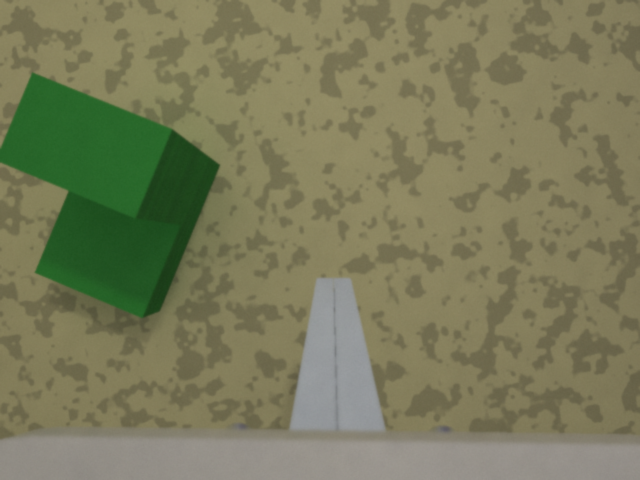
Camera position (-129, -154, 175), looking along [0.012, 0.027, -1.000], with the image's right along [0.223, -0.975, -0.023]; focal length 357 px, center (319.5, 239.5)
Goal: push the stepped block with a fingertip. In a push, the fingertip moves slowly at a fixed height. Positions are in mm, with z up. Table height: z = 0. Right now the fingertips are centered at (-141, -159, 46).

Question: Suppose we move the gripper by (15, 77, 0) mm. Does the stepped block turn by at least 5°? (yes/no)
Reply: no

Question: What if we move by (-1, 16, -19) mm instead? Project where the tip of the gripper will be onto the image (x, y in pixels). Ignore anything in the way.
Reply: (295, 270)

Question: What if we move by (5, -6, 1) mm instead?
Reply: (352, 271)

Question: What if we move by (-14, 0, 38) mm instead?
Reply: (323, 352)

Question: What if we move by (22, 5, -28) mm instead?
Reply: (333, 223)

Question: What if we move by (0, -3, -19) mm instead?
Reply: (338, 279)
